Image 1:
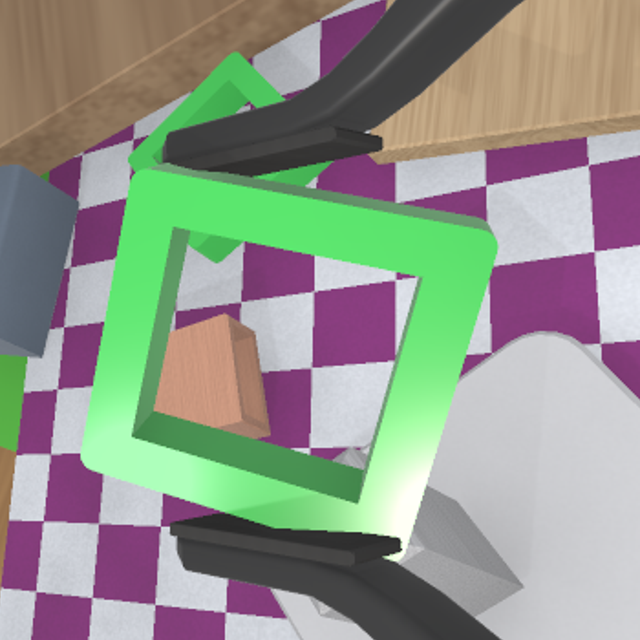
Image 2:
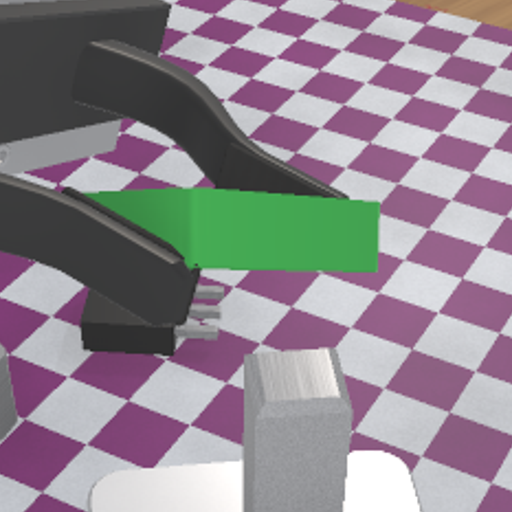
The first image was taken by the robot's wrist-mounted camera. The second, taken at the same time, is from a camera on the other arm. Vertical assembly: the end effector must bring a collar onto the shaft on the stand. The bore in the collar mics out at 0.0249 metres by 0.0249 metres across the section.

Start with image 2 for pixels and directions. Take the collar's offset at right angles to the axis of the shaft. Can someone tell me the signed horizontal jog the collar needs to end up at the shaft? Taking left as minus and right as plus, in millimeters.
+14 mm

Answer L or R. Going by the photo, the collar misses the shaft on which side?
L

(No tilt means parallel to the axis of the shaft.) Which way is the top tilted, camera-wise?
Away from the camera.

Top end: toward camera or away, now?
away

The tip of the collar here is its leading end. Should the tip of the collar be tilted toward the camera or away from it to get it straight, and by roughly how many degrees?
Away from the camera, 36°

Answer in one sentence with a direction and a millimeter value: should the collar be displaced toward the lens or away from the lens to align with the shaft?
It should be displaced 12 mm away from the lens.

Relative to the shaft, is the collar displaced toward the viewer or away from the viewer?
Toward the viewer

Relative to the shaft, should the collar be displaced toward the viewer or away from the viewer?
Away from the viewer
